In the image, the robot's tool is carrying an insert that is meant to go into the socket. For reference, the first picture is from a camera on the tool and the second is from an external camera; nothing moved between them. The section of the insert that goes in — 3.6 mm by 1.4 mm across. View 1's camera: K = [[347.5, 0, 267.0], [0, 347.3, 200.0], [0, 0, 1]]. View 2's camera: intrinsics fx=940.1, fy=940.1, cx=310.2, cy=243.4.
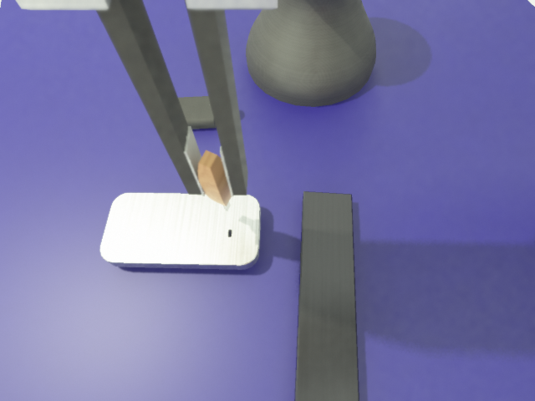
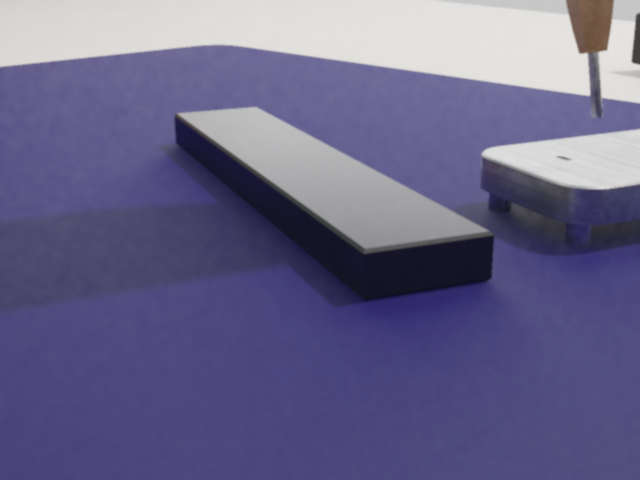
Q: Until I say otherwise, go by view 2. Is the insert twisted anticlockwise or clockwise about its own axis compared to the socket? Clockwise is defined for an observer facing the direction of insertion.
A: Clockwise

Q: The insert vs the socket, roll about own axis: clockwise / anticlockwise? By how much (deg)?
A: 23 deg clockwise

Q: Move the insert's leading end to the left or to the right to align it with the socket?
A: Left

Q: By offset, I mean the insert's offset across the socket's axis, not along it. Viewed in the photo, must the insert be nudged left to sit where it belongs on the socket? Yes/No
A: Yes

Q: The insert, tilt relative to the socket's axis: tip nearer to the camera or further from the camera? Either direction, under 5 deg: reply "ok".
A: Nearer

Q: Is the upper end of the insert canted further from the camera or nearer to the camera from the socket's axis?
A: Further

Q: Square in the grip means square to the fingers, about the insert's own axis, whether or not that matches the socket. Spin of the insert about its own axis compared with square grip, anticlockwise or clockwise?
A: Clockwise

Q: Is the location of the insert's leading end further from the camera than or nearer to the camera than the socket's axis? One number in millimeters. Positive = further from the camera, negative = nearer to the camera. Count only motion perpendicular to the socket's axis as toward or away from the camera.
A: -6.1

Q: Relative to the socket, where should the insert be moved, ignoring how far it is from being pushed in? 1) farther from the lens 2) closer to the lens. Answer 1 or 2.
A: 1

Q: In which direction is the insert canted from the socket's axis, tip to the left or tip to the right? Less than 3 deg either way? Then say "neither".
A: Right

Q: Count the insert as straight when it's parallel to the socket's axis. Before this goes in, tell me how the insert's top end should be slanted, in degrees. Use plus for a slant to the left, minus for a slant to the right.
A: -8°

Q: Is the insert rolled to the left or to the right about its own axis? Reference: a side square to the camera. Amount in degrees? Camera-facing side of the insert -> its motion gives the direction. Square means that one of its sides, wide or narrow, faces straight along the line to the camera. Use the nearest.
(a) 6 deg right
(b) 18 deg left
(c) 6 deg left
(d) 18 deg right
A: d
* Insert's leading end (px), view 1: (227, 207)
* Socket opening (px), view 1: (229, 233)
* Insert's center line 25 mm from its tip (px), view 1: (220, 190)
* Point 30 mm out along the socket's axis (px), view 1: (220, 203)
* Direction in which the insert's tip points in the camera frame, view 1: [0.00, 0.29, 0.96]
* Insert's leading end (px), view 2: (597, 117)
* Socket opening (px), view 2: (564, 158)
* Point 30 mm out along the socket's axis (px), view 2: (576, 10)
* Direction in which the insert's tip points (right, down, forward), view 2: [0.11, 0.98, 0.16]
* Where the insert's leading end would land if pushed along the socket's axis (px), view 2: (592, 166)
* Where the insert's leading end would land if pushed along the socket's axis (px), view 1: (230, 217)

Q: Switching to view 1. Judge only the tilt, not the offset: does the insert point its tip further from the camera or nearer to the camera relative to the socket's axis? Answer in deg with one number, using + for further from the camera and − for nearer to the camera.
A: 11
